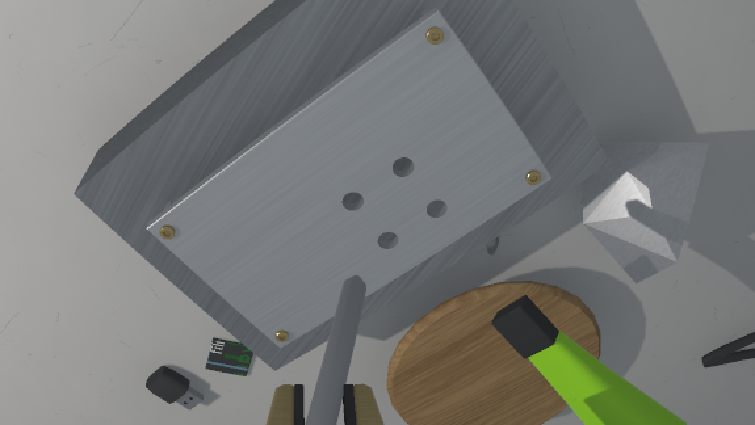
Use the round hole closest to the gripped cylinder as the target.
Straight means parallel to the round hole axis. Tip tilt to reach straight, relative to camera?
3° toward the camera.
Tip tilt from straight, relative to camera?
3° away from the camera.
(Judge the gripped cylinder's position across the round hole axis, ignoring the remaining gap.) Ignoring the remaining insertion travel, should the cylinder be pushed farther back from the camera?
No.
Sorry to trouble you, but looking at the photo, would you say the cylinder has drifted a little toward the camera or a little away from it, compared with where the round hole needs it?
away
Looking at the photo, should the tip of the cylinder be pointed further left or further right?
It should be pointed further left.
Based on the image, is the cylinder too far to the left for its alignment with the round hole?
Yes
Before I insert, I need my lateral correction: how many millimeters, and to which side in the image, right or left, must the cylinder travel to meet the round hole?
2.1 mm, right
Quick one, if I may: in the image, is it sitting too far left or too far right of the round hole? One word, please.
left
